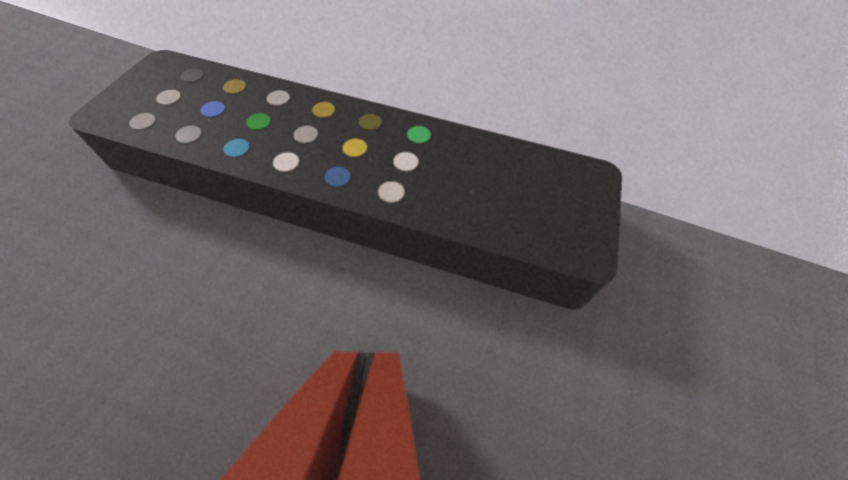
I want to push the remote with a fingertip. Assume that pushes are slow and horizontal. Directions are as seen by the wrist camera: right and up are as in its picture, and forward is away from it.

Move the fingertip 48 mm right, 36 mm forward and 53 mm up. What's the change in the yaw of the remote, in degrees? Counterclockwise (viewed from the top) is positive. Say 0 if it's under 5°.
27

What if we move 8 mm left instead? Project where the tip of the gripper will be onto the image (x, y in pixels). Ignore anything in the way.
(334, 368)

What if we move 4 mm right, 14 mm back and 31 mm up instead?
(374, 242)
